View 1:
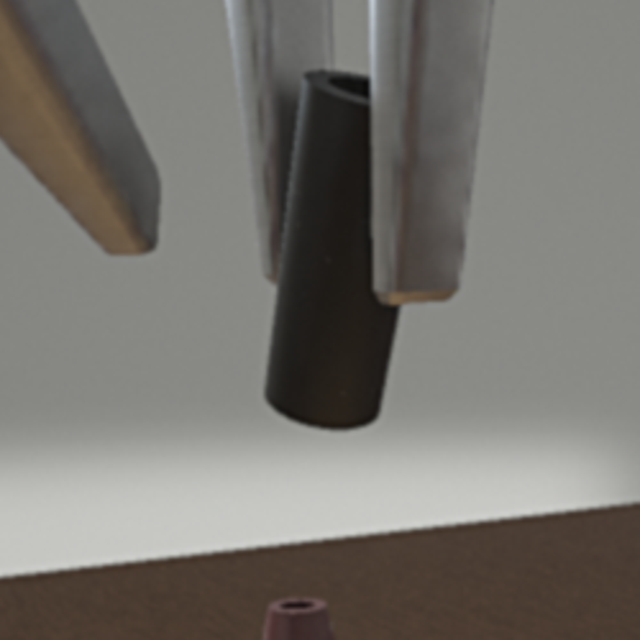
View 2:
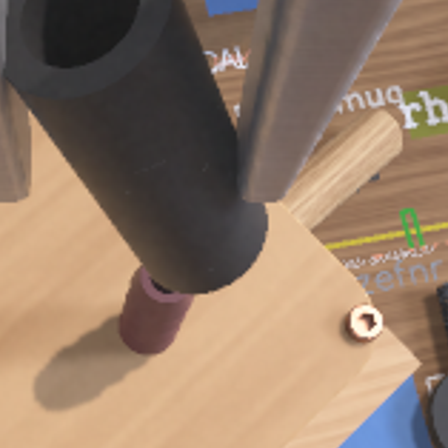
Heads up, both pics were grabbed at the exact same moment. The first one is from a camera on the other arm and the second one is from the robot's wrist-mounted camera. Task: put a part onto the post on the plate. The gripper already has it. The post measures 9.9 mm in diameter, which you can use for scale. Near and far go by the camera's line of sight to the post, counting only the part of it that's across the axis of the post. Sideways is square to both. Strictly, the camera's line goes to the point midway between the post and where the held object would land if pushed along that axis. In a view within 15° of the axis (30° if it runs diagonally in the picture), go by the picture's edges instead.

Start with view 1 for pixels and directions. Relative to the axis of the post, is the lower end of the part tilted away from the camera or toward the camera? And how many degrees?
Away, 23.3°
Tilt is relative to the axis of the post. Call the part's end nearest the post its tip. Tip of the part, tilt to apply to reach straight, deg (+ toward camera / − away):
23.3°
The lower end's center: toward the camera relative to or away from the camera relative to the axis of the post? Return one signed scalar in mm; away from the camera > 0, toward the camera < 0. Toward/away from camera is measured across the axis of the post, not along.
2.7
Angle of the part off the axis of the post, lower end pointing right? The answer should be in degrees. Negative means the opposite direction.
-9.8
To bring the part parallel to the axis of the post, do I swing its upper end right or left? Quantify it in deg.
Left, 9.8°
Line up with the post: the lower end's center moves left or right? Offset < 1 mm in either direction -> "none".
Left
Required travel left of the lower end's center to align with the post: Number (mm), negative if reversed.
4.4
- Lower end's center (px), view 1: (322, 403)
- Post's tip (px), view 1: (297, 605)
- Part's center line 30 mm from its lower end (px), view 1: (359, 175)
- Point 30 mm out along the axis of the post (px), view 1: (287, 381)
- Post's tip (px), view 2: (167, 277)
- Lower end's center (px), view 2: (202, 232)
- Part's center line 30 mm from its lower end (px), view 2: (117, 80)
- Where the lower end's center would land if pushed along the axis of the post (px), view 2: (167, 311)
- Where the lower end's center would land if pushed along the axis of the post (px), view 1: (329, 599)
